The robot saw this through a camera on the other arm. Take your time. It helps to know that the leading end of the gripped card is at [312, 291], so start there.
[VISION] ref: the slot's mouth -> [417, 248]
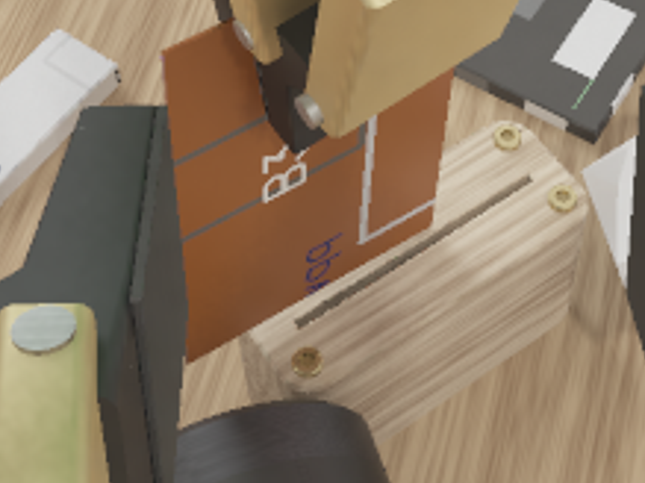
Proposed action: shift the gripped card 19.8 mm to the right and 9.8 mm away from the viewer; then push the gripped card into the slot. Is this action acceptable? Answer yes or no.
No. Swing the gripped card's tail end 4° to the left and 4° toward the viewer, pivoting on its leading end. Then make that move, and push it straight in.

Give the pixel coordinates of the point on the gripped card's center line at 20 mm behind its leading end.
[315, 231]

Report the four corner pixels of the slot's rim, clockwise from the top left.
[296, 319], [525, 175], [531, 181], [301, 327]

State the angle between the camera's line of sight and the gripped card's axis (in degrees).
31

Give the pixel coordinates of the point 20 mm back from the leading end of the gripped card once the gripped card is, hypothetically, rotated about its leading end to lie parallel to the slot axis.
[307, 238]

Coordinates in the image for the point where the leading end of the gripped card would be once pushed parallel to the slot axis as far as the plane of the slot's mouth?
[313, 298]
